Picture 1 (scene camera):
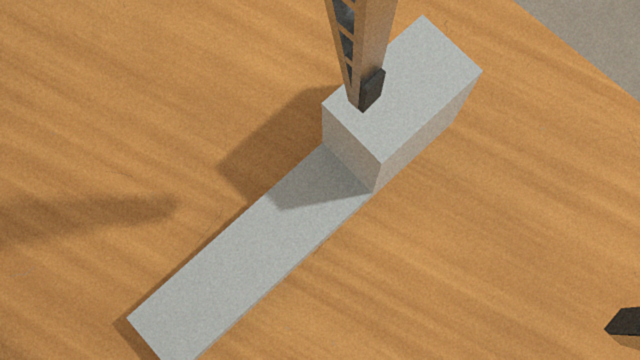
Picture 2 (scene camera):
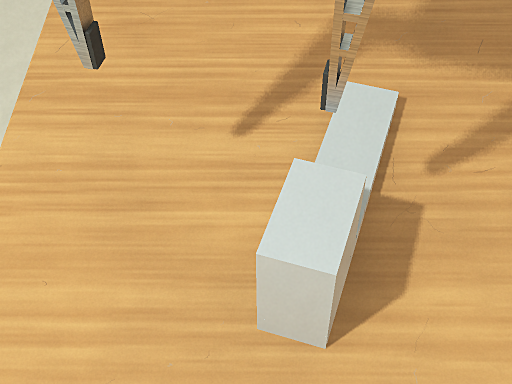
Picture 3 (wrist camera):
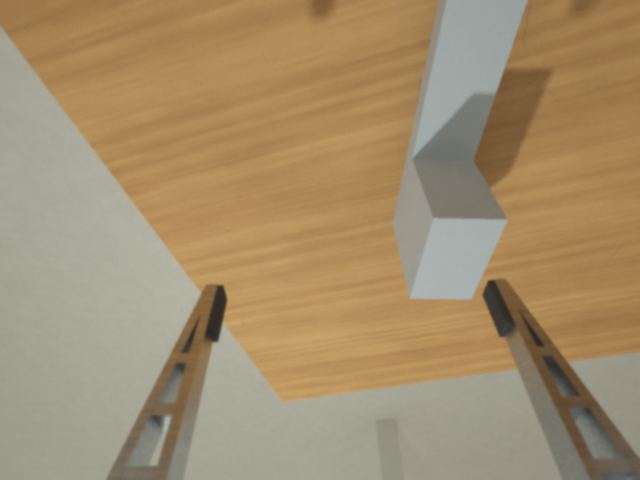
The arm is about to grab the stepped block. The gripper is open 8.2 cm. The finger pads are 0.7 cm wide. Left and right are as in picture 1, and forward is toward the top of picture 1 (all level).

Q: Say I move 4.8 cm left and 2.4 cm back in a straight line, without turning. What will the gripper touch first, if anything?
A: Nothing
